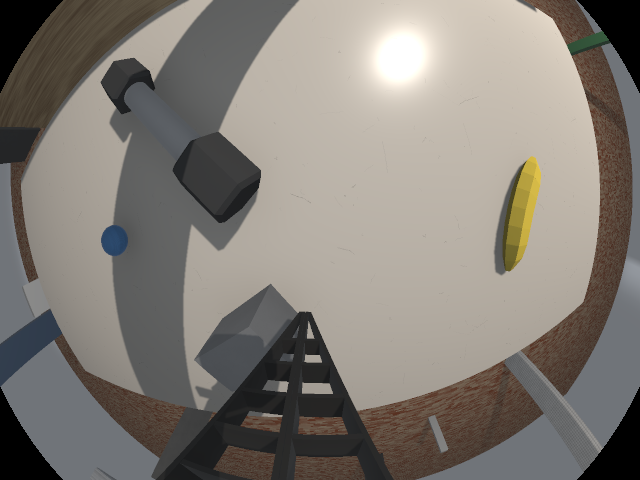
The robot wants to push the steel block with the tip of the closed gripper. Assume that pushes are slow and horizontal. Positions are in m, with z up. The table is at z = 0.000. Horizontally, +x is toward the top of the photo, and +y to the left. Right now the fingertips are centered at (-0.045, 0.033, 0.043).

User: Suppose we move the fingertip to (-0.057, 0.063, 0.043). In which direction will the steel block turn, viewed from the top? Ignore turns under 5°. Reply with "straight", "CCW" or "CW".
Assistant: CCW

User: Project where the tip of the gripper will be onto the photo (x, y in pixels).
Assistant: (259, 328)

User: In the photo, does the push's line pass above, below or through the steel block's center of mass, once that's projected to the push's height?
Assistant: Above it
